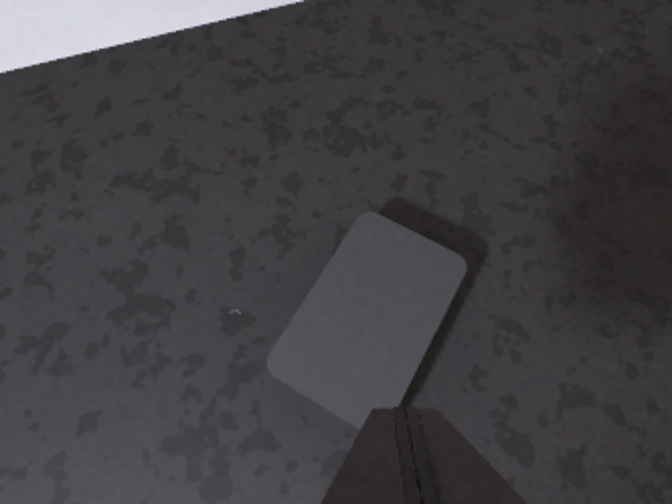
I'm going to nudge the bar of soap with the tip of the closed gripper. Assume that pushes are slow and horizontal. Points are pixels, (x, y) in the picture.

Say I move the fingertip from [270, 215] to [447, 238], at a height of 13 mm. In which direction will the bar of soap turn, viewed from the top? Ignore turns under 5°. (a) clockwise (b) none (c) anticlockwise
a
